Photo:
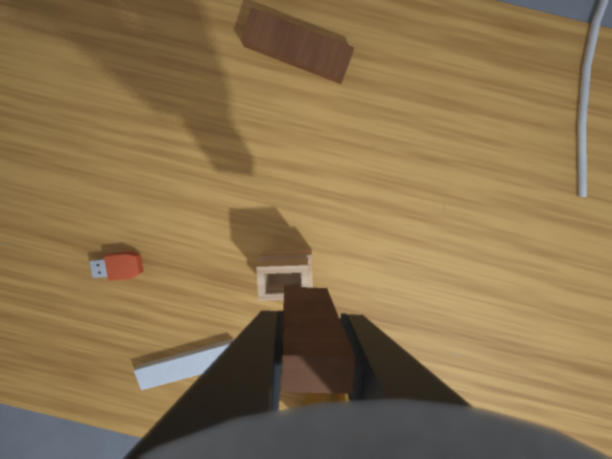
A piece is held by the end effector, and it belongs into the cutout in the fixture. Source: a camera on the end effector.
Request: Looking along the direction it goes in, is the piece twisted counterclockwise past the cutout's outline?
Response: No.
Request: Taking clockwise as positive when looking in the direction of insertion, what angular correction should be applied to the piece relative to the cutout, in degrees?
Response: -5.7°
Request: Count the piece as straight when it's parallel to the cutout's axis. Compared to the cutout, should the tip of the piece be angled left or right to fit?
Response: Right.
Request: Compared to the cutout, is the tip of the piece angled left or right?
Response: Left.
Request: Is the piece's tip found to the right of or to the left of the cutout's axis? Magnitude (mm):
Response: Right, 12.6 mm
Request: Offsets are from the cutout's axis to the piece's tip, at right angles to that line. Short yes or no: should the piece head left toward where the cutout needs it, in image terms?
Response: Yes
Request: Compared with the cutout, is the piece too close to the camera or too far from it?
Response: Too close
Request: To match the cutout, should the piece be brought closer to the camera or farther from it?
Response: Farther
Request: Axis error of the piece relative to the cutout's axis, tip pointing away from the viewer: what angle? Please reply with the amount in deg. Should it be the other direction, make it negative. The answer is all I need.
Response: 1.3
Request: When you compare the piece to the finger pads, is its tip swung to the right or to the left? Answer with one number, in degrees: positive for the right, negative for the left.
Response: -0.4
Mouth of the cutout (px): x=282, y=283
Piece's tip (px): x=305, y=298
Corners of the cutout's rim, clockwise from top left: x=264, y=273, x=300, y=272, x=301, y=292, x=265, y=293
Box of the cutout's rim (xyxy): [264, 272, 301, 293]
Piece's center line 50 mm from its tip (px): x=313, y=347
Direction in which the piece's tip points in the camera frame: [-0.04, -0.12, 0.99]
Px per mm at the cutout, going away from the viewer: 1.7
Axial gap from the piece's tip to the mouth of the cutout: 38.7 mm
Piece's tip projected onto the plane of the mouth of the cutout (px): x=306, y=276
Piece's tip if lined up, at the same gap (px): x=275, y=306
